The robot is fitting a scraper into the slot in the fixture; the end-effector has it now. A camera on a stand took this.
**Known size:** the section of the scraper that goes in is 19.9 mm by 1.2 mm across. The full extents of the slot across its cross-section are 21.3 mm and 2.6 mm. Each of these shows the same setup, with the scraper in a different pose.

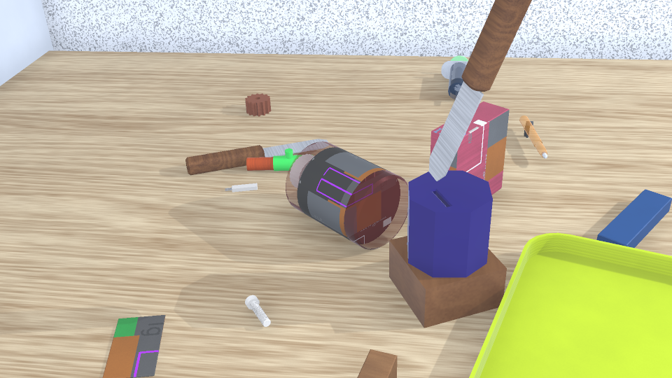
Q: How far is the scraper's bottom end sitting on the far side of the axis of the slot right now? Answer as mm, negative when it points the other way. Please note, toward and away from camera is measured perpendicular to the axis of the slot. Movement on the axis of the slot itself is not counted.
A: -3

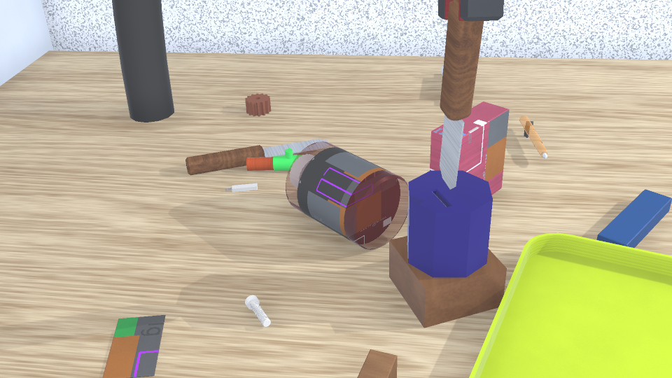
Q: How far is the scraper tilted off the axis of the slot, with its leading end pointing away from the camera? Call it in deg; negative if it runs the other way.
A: 21
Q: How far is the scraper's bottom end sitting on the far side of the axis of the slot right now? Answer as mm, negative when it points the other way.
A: 2

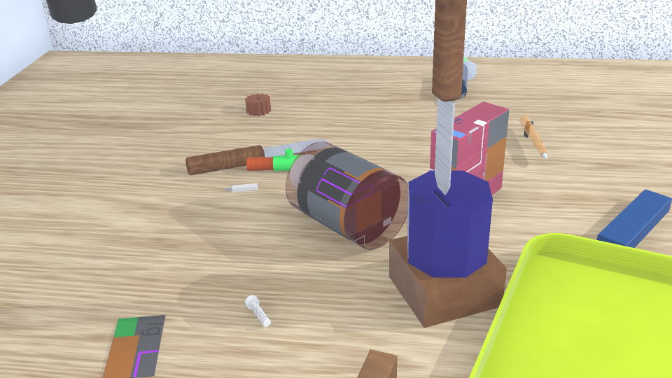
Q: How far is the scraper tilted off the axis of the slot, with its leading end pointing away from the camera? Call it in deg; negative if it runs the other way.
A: 0
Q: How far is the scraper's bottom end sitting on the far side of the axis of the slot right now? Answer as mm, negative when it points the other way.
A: 0

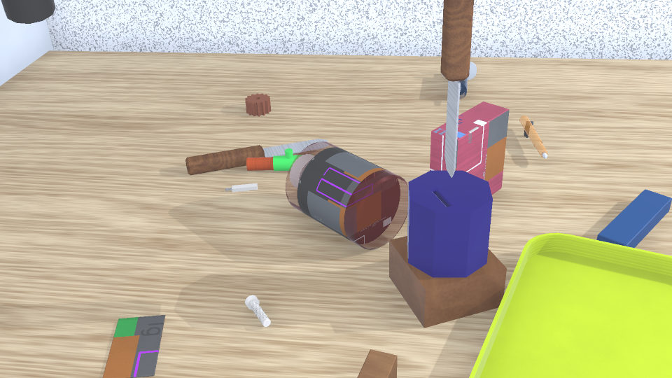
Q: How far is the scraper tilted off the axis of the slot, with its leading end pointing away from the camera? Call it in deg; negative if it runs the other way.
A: 0
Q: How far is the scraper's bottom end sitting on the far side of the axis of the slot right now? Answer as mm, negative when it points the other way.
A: 2

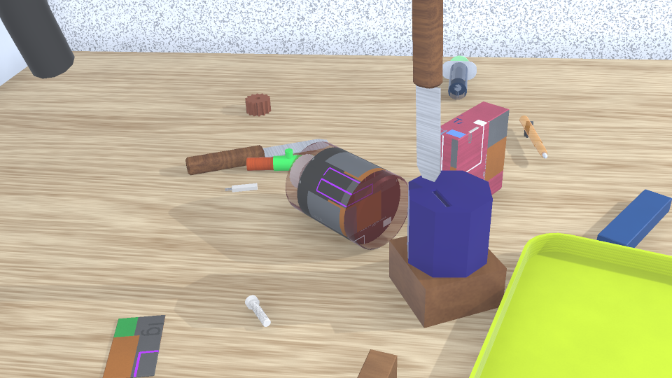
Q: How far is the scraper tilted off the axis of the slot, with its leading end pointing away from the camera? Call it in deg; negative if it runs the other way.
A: -4
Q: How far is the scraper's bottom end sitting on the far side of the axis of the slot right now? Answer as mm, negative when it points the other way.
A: 17

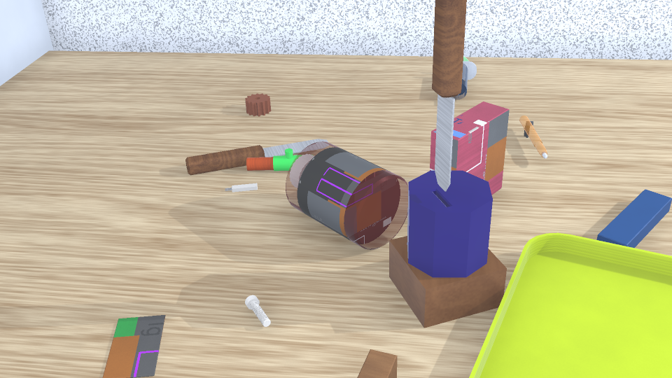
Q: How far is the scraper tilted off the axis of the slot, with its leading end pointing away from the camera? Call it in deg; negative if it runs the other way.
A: 0
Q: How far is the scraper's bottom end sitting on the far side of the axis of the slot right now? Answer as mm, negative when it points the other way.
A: 0
